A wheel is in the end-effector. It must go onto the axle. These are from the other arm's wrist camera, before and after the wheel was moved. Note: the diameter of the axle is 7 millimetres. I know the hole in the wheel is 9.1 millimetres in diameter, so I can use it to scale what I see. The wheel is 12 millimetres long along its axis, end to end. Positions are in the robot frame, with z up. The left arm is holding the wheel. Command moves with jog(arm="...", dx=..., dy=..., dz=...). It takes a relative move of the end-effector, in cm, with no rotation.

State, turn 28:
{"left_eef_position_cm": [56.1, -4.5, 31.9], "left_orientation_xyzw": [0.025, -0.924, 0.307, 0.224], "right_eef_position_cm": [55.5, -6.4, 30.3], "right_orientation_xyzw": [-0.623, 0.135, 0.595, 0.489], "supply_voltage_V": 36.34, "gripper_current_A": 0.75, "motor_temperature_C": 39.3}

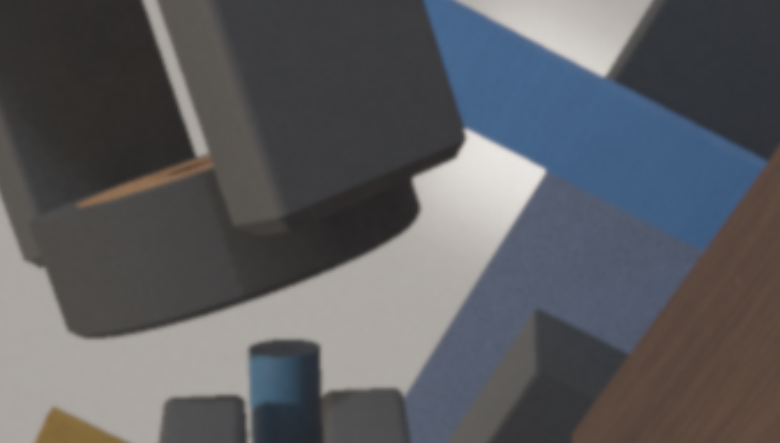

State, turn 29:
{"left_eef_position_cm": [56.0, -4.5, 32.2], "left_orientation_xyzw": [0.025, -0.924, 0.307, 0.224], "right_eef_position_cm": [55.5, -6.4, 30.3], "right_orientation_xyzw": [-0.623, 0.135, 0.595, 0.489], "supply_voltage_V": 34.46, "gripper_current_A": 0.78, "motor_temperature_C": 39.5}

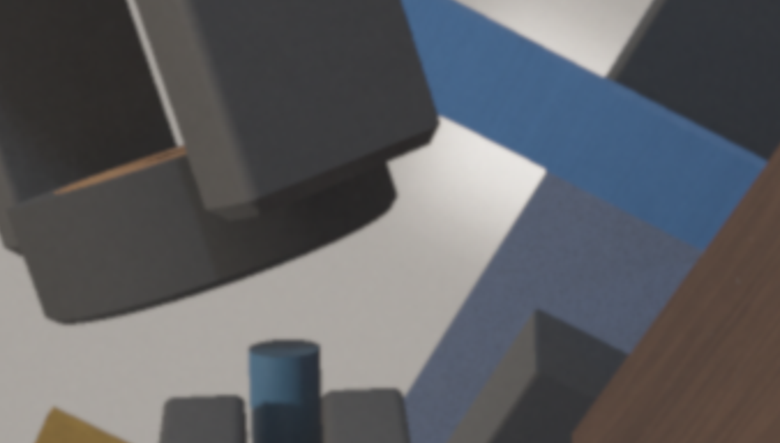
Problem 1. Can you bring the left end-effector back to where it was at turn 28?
jog(arm="left", dx=0.1, dy=0.0, dz=-0.3)

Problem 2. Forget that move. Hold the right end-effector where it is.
jog(arm="right", dx=0.0, dy=0.0, dz=0.0)
